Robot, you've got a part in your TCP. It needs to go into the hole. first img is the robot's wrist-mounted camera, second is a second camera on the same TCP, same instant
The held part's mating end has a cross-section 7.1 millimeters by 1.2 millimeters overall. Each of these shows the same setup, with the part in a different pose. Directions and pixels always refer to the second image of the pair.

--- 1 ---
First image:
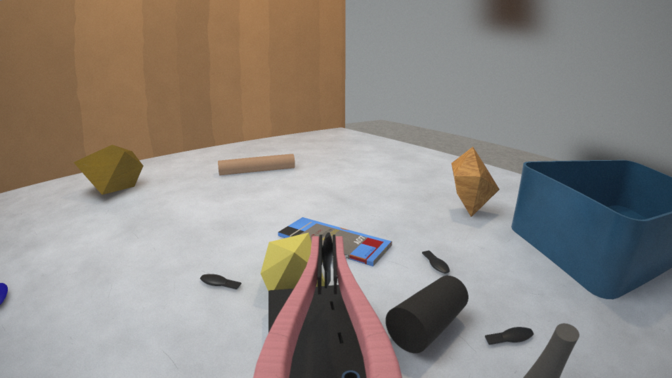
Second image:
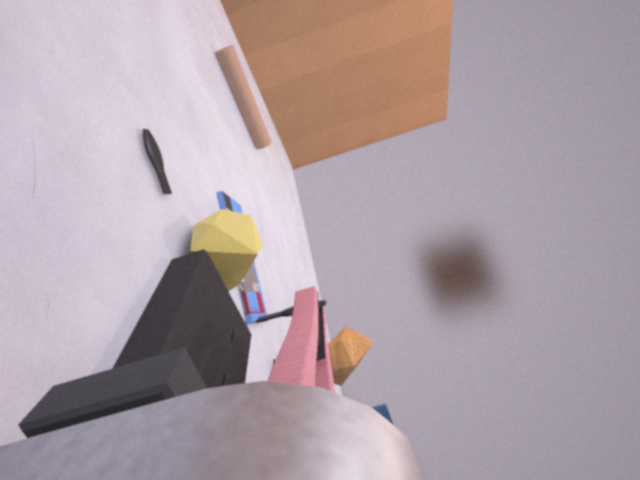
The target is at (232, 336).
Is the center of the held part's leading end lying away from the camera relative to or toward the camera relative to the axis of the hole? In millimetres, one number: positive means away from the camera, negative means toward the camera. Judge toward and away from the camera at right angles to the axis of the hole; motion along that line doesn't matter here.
2

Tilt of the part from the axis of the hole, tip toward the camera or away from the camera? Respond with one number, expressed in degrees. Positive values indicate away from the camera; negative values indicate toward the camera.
3

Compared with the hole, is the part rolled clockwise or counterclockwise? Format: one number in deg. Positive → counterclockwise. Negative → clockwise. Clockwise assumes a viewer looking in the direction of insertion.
-26
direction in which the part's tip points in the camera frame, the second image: [-0.95, 0.27, 0.14]

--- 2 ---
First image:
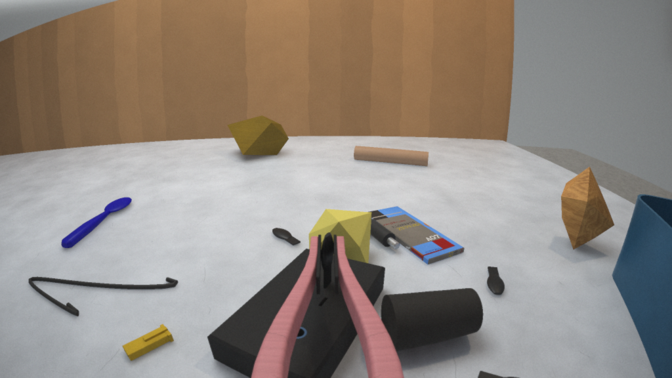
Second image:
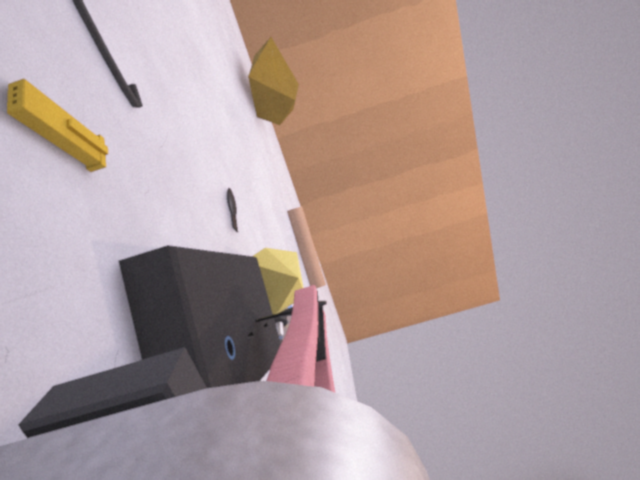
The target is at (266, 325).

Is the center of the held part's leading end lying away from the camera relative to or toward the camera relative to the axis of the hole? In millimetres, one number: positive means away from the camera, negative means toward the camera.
-12

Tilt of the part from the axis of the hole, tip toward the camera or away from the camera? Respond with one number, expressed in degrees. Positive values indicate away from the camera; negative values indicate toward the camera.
2
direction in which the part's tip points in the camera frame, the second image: [-0.96, 0.27, 0.12]
